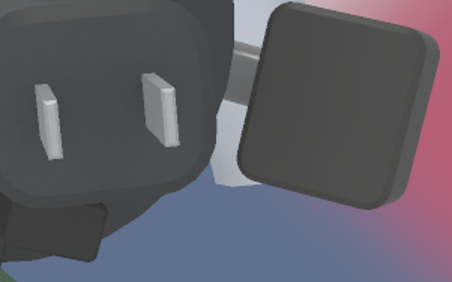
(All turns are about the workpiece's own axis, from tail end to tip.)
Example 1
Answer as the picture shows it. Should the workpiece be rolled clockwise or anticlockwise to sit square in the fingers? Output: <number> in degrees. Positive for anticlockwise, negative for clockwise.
-20
